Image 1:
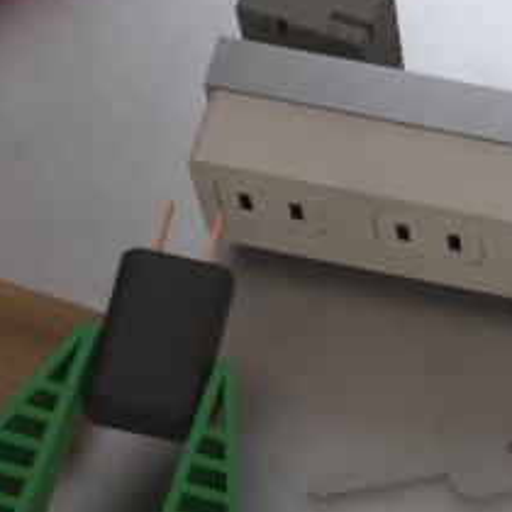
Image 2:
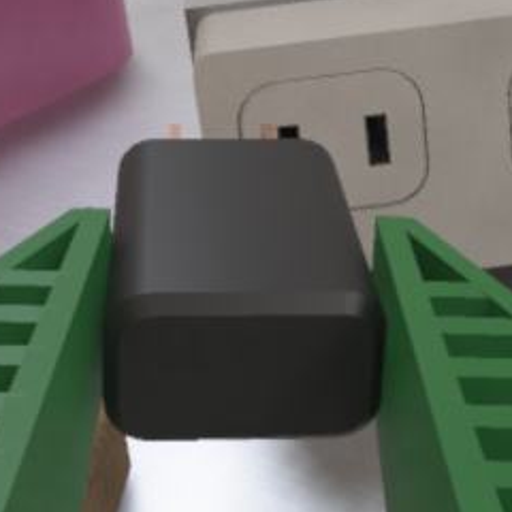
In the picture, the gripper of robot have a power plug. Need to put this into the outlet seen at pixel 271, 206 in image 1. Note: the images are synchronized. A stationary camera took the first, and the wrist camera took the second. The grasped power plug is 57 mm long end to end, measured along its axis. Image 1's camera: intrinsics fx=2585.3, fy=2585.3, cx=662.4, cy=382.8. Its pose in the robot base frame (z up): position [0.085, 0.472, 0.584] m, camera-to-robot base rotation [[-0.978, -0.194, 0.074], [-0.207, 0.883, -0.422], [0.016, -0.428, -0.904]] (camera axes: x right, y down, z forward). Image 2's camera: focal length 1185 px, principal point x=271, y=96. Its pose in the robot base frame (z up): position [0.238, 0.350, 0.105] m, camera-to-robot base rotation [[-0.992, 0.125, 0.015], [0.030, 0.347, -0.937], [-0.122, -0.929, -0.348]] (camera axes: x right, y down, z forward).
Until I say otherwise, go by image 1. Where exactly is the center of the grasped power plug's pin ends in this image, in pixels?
x=196, y=208

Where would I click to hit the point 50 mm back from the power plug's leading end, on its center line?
x=146, y=395

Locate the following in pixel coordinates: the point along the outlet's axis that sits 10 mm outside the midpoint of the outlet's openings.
x=259, y=242

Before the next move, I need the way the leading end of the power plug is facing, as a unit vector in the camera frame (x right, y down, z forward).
[0.15, -0.89, 0.42]

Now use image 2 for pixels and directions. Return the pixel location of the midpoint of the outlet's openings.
x=334, y=145

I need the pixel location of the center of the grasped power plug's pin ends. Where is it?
x=220, y=144

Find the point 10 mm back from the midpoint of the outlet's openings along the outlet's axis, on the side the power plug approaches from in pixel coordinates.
x=339, y=173

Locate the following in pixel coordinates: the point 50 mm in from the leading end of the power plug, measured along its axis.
x=241, y=335

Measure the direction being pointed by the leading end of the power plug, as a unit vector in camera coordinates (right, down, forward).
[-0.08, -0.34, 0.94]

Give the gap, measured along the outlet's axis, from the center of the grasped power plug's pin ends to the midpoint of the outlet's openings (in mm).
6.9 mm

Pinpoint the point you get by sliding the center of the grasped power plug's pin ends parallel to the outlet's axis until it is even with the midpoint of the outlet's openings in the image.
x=221, y=125

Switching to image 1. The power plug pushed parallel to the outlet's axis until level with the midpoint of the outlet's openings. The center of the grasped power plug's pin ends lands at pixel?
x=204, y=183

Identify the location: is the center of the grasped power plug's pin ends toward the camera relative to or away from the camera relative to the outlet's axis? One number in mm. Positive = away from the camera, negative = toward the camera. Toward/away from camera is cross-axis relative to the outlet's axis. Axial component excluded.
-0.7

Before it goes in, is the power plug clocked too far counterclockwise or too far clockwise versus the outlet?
clockwise

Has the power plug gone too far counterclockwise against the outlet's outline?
No

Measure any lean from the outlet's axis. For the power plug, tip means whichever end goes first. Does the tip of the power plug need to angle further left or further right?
Further right

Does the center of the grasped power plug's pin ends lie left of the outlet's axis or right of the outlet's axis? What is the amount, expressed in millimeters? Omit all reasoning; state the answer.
left, 16.7 mm

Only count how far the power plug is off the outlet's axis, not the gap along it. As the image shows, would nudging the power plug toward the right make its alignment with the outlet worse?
No
